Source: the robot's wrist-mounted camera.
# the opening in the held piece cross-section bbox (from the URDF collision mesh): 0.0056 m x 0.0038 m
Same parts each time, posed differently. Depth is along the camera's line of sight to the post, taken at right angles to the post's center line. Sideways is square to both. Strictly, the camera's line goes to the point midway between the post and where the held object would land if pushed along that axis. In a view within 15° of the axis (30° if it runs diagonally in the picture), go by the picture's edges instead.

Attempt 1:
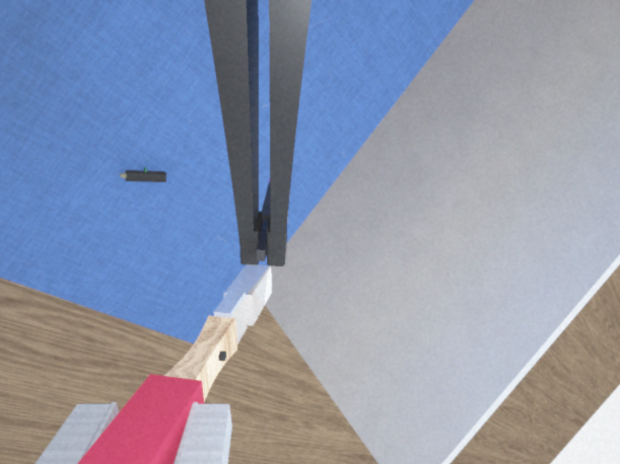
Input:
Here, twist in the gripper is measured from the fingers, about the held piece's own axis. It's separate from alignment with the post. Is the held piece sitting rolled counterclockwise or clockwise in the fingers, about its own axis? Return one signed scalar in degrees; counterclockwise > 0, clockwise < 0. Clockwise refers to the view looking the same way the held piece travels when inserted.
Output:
-0.5
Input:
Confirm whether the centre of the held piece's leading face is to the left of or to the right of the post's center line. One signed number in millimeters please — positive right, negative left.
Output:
1.2
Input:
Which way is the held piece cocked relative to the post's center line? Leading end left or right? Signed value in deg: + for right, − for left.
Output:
11.1
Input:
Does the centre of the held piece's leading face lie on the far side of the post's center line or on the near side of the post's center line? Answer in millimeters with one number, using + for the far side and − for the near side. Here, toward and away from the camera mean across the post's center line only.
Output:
-1.4
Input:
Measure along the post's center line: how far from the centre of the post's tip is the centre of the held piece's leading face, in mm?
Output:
19.9 mm

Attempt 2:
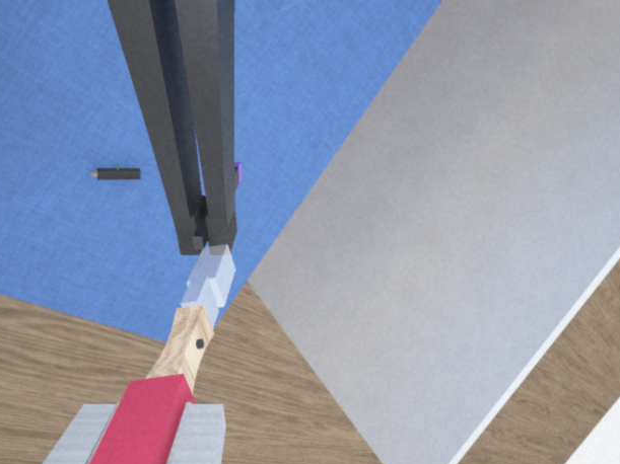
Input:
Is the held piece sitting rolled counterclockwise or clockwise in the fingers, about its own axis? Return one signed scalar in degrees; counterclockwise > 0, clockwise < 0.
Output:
10.2
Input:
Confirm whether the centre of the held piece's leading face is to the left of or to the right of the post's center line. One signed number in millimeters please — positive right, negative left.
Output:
9.4
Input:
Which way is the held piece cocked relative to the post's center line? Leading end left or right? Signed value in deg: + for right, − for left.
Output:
0.0
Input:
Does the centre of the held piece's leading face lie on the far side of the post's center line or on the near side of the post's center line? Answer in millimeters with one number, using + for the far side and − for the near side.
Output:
2.4
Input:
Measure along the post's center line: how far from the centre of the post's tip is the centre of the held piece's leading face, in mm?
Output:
0.5 mm

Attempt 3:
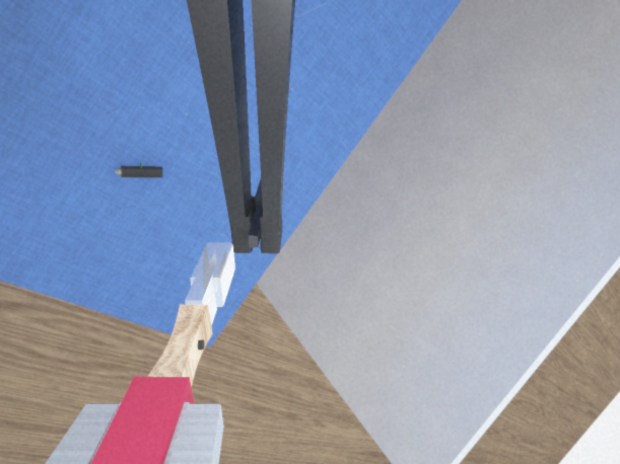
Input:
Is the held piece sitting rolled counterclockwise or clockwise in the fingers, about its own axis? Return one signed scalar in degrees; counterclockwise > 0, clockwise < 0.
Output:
0.0
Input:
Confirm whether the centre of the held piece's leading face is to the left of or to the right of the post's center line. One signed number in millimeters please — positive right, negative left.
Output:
-9.9
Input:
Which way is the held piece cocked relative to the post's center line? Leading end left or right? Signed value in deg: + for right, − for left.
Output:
0.4
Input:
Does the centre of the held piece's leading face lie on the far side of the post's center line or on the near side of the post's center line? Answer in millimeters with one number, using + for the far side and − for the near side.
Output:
4.3
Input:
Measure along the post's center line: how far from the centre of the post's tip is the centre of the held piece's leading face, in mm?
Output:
10.1 mm

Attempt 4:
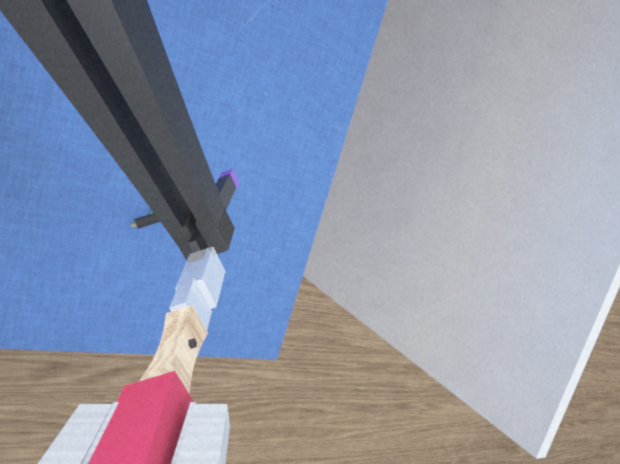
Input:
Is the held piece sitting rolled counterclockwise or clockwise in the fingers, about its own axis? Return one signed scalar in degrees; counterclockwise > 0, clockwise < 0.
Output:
18.3
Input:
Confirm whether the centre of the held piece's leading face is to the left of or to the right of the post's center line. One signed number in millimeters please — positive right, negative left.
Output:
7.0
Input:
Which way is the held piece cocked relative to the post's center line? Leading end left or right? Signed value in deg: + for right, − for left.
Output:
-2.2
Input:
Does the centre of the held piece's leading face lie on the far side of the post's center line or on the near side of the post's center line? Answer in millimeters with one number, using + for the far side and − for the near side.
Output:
-4.9
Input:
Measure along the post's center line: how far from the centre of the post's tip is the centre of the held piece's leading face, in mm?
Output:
14.7 mm

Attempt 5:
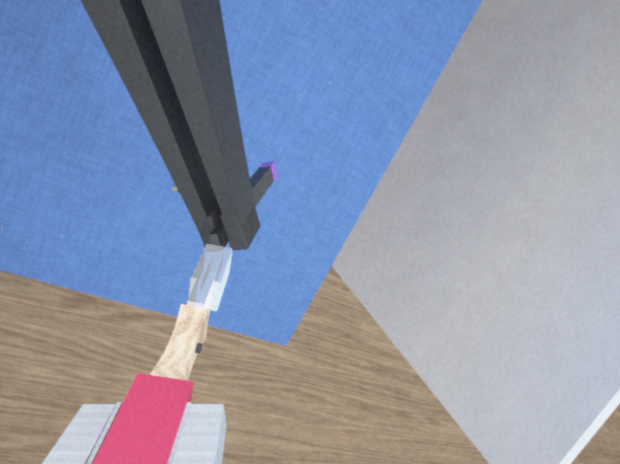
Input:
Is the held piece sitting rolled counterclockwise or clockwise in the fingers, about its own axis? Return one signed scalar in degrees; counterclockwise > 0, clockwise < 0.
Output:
-11.7
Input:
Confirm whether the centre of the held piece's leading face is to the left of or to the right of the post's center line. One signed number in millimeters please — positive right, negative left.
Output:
5.3
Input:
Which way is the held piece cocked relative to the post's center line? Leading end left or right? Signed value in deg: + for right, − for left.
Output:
-7.2
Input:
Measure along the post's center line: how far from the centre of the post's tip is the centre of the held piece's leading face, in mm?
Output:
13.3 mm

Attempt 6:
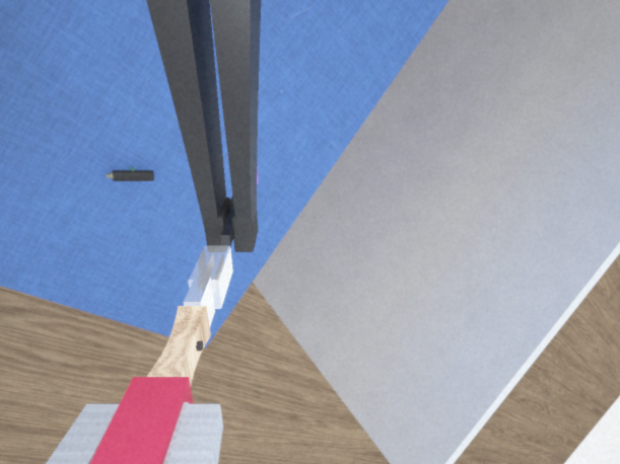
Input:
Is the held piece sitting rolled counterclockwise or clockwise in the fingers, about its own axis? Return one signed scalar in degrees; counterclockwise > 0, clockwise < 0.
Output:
0.0
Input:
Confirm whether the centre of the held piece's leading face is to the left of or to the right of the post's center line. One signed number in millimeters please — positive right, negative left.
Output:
0.0
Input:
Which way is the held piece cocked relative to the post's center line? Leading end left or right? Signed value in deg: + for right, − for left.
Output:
0.0
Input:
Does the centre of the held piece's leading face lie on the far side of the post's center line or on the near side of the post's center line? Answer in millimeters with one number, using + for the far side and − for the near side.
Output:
0.0
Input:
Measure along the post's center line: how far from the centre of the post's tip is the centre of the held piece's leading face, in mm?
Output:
14.7 mm

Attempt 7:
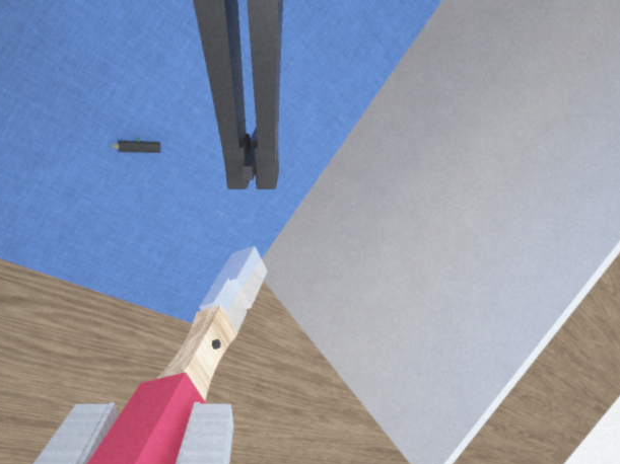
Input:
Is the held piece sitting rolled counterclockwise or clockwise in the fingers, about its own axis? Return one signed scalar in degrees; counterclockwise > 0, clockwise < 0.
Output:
22.5
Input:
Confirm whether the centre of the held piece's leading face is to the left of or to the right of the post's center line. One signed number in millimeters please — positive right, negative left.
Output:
10.6
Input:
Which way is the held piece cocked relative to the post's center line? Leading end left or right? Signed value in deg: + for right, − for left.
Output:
7.5
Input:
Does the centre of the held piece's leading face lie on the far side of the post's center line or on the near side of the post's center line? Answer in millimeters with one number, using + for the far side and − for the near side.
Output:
26.9
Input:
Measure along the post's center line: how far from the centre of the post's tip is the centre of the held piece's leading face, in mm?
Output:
16.7 mm

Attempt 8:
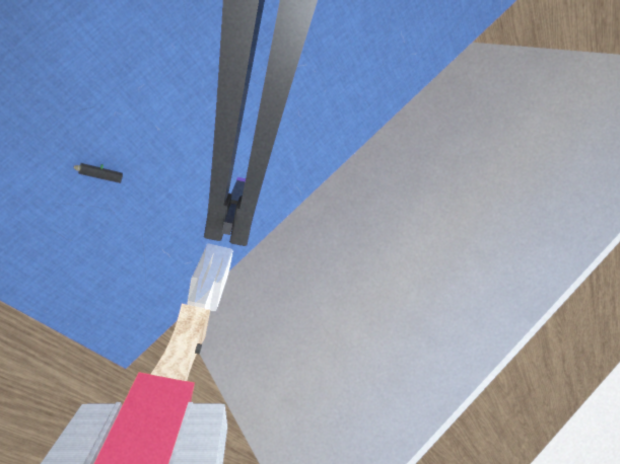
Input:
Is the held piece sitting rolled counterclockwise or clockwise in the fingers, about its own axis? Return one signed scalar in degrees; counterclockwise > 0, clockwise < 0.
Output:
-14.6
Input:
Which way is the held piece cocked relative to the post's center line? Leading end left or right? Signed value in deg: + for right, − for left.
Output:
1.3
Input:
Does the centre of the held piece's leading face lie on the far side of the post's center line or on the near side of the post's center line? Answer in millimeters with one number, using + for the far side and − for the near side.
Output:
3.5
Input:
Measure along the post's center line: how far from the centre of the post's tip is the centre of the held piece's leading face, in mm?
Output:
26.4 mm
